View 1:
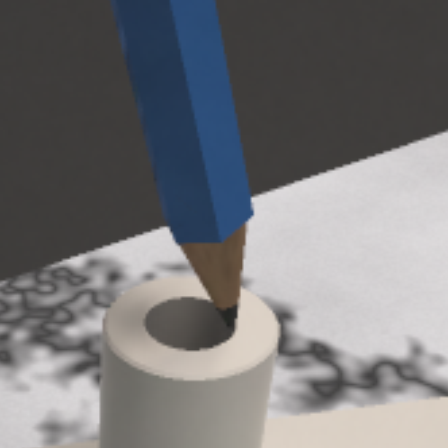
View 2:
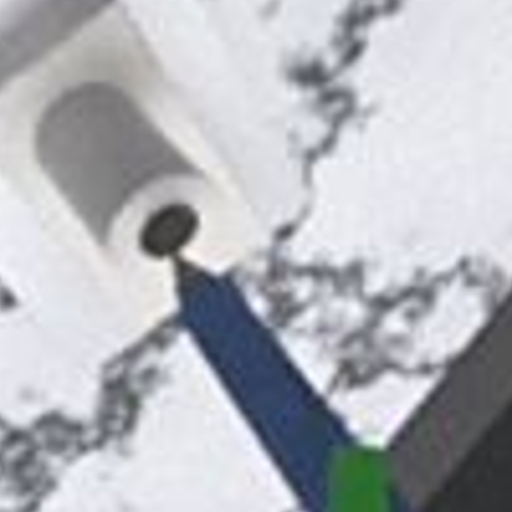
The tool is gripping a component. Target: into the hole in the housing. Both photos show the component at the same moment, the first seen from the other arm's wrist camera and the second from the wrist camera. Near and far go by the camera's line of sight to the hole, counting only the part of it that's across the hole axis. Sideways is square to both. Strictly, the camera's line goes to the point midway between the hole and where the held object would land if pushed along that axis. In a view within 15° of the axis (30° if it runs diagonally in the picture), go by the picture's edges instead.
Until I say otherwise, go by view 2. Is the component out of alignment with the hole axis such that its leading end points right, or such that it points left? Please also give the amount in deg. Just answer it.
2.5° right

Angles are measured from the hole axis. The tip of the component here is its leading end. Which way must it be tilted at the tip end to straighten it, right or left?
left

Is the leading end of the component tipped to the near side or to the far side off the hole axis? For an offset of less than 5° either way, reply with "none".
Far side

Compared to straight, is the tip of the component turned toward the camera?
No

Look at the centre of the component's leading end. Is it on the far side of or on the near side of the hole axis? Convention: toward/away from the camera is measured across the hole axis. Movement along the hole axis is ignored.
Far side

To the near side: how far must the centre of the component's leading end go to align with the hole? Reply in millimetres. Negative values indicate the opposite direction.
+4.1
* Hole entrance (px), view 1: (190, 323)
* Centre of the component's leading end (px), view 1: (231, 325)
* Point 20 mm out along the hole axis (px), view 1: (205, 153)
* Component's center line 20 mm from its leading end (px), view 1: (199, 173)
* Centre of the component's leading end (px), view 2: (173, 255)
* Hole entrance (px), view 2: (169, 231)
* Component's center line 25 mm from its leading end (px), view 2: (227, 332)
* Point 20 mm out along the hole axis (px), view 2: (237, 310)
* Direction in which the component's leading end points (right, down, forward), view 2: [-0.30, -0.20, 0.93]
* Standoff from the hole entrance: 0.2 mm
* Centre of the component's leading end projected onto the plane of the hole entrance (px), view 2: (172, 254)
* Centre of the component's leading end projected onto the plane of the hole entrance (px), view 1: (231, 326)

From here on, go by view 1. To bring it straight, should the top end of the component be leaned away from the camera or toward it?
Lean it 8.4 degrees away from the camera.

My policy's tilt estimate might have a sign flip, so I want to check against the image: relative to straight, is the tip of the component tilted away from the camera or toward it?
The tip is tilted away from the camera.
